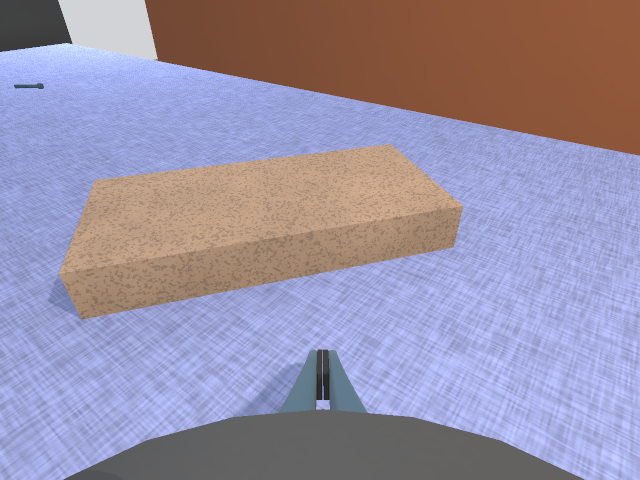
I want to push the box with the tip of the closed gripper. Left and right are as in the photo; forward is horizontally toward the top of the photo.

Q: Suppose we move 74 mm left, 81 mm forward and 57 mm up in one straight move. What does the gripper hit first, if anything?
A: Nothing

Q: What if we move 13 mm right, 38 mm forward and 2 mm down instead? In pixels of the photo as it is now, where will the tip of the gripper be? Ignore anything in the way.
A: [349, 297]

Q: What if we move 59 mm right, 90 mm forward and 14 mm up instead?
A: [427, 211]

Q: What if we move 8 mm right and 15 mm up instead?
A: [342, 334]

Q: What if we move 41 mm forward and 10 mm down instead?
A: [322, 305]
